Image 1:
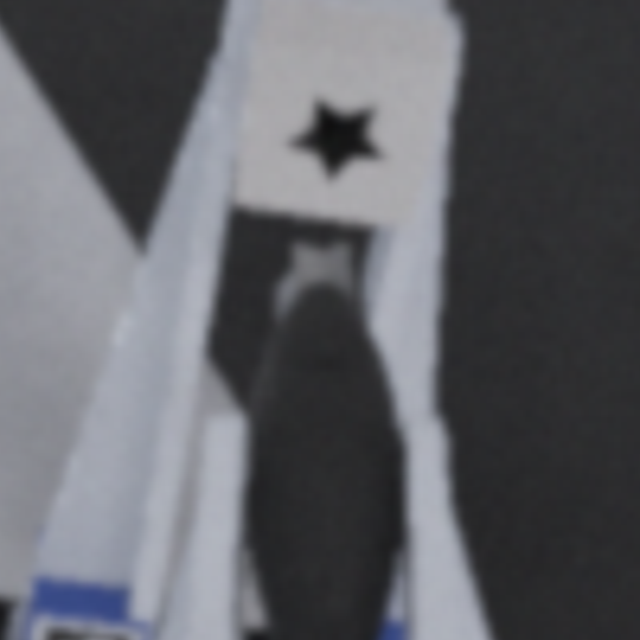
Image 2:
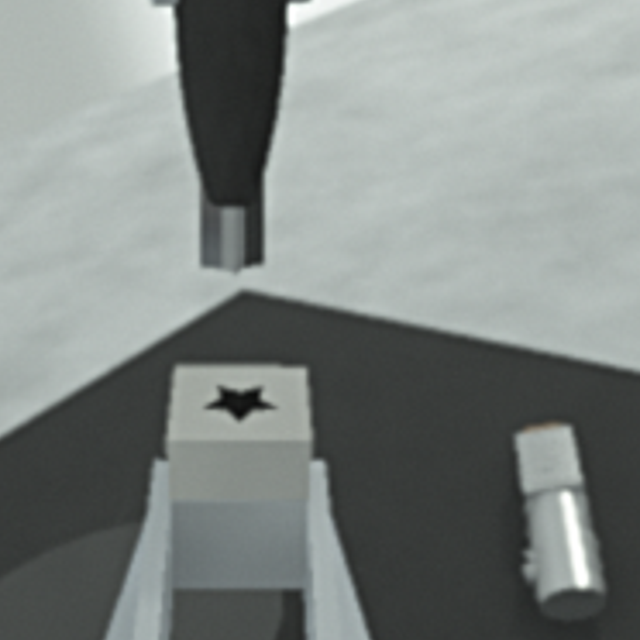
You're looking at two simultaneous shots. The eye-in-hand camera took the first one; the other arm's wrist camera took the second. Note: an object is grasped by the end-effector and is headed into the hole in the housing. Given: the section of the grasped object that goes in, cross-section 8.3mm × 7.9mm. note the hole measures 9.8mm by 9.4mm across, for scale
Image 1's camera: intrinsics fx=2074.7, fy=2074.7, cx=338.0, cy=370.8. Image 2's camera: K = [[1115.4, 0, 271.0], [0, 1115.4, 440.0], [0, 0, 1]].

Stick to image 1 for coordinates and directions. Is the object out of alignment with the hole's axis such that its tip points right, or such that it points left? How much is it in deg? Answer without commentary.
Left, 1°
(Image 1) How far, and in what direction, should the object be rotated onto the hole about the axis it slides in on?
9 degrees clockwise
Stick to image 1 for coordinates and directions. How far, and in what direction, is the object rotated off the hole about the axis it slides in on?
9 degrees counterclockwise
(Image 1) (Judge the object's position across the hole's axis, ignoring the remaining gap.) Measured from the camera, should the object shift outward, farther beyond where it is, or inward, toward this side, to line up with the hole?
Inward
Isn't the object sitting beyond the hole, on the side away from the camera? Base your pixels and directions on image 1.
Yes
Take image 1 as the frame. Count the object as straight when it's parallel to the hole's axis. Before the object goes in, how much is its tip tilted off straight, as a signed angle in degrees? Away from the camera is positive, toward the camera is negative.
+5°
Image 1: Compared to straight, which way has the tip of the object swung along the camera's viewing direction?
Away from the camera
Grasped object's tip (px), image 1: (322, 273)
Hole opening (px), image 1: (338, 138)
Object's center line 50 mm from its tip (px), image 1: (326, 616)
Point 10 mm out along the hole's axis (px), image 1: (338, 192)
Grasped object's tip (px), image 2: (230, 264)
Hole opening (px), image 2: (240, 401)
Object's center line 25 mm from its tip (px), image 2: (230, 61)
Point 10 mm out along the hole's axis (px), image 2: (240, 339)
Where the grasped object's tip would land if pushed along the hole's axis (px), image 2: (230, 407)
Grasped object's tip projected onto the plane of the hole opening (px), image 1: (323, 149)
